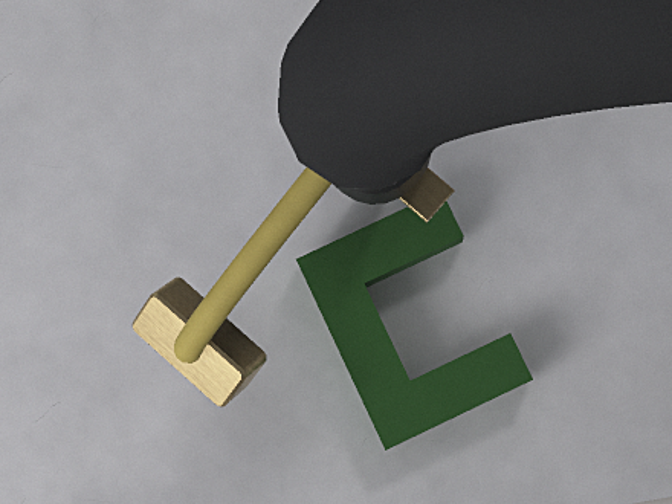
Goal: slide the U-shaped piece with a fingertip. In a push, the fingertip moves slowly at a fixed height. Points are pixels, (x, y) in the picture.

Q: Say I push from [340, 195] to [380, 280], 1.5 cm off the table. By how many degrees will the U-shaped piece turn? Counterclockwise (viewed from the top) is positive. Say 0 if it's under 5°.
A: 0

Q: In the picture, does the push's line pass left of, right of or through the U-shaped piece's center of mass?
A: Through it

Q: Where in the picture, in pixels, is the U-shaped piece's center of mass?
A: [401, 326]
